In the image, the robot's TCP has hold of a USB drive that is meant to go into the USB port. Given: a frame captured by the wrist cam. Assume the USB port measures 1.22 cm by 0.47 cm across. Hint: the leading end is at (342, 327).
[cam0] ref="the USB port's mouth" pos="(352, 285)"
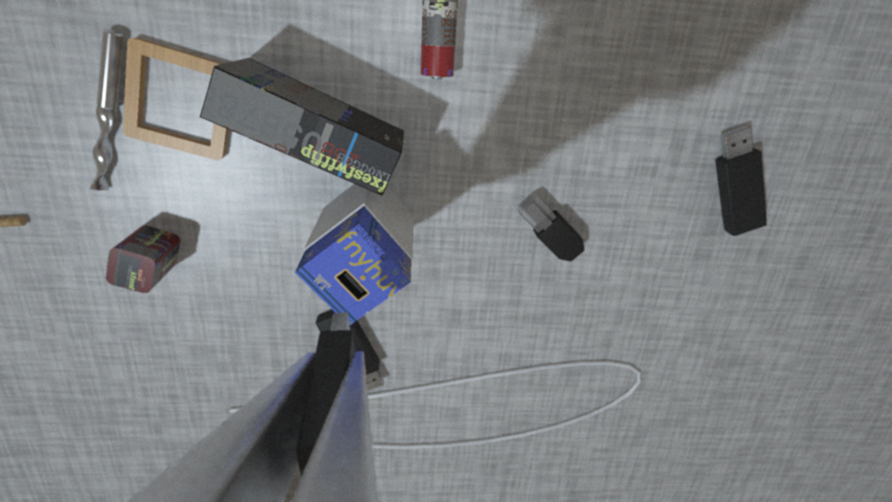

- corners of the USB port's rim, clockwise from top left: (335, 277), (345, 270), (367, 293), (358, 300)
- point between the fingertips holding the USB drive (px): (337, 376)
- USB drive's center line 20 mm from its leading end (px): (335, 371)
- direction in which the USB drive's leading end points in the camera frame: [-0.09, -0.50, 0.86]
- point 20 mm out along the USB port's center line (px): (345, 314)
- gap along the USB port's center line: 25 mm
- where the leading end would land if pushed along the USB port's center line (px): (351, 288)
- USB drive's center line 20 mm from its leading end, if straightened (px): (333, 366)

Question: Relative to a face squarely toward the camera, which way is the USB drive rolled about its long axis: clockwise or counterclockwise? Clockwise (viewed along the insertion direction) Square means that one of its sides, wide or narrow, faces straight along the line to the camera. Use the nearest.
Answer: counterclockwise

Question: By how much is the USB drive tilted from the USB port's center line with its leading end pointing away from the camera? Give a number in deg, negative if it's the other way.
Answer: -5

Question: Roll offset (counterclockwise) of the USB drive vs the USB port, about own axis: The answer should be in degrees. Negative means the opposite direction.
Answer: -37

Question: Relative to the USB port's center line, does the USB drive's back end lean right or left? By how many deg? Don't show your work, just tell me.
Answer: 3 degrees right

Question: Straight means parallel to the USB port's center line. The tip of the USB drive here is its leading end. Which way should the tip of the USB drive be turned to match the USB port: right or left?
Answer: Right

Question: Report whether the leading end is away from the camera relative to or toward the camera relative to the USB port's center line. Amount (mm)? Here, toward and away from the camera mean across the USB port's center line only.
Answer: 2 mm away

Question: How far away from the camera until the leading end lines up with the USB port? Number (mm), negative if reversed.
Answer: -2
